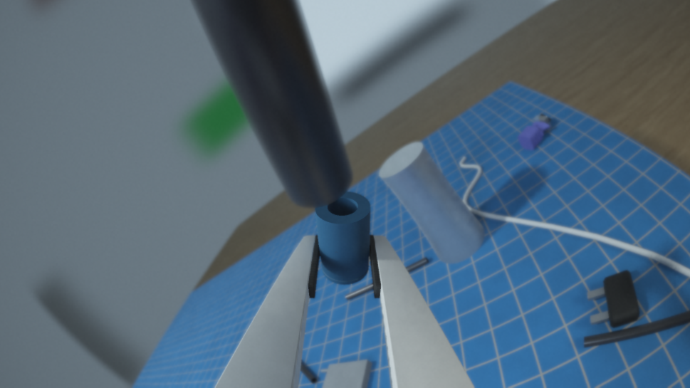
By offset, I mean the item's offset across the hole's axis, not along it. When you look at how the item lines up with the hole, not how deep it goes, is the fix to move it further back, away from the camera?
Yes
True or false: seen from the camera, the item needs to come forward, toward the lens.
False
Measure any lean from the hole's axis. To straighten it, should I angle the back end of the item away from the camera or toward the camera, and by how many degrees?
Away from the camera, 14 degrees
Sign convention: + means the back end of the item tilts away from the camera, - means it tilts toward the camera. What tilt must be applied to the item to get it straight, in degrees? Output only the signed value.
+14
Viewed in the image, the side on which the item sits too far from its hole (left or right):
Left
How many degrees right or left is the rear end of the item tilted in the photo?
12° left.
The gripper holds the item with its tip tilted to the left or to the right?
The tip is tilted to the right.
